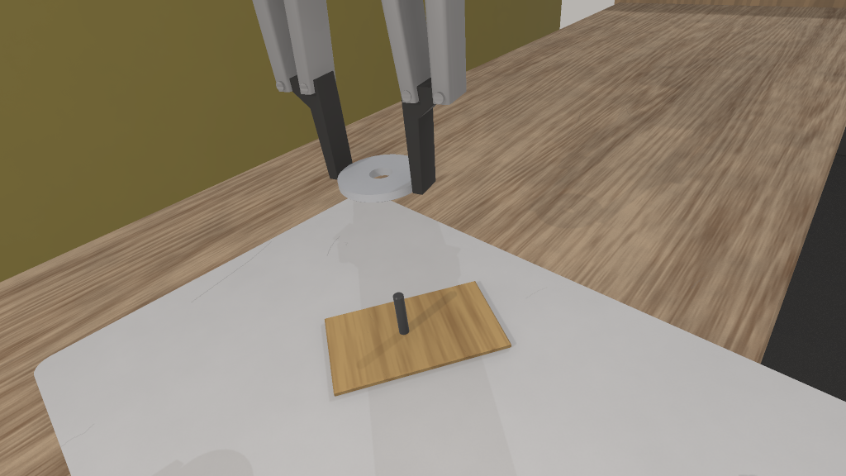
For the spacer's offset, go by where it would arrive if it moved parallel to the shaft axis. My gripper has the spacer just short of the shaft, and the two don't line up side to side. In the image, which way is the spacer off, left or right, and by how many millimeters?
Right, 1.8 mm
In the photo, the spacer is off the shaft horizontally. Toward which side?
The right side
